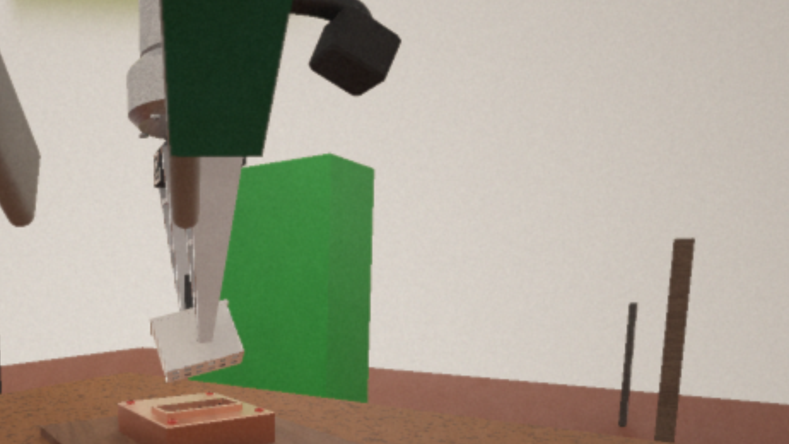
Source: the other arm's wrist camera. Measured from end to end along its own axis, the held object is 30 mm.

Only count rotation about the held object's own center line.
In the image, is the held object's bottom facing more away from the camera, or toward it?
Toward
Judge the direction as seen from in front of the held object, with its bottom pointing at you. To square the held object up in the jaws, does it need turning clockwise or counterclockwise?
Clockwise
